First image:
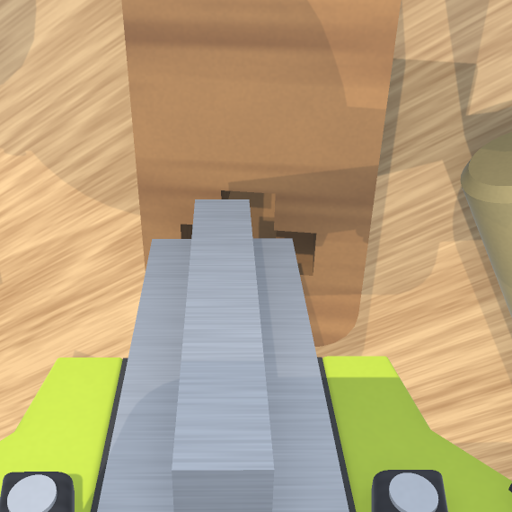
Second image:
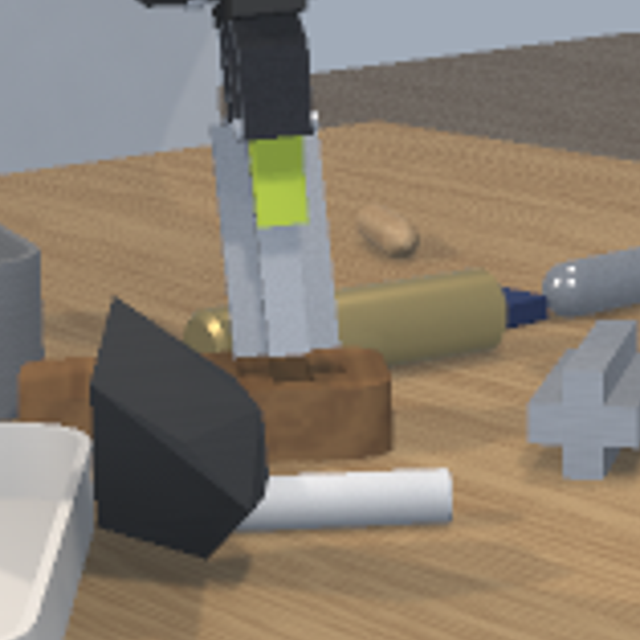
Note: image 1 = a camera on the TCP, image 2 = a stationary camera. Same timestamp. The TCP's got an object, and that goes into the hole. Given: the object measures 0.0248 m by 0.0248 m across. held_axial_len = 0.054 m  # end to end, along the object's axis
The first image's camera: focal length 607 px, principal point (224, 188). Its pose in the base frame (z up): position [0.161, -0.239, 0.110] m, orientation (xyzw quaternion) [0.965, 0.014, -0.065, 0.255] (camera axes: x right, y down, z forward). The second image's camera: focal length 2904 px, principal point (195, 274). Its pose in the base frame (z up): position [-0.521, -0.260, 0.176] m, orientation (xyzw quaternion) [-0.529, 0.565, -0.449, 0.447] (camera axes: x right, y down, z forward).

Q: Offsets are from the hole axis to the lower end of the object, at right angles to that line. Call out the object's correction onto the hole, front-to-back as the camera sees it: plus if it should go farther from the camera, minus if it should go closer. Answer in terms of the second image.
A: +4 mm
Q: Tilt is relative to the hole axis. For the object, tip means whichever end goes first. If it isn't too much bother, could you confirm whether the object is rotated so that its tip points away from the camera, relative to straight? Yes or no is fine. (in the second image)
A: No
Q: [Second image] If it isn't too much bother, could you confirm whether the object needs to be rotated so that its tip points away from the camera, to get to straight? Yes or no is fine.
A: Yes
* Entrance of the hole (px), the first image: (247, 250)
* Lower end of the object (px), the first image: (222, 260)
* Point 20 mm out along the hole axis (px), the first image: (234, 322)
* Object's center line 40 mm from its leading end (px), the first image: (222, 440)
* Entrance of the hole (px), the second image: (290, 369)
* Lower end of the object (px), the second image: (286, 350)
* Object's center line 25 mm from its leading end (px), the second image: (275, 245)
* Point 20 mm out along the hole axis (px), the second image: (288, 287)
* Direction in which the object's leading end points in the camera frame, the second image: [0.10, 0.99, 0.06]
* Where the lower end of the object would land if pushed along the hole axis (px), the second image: (287, 373)
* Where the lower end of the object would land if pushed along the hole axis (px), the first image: (226, 243)
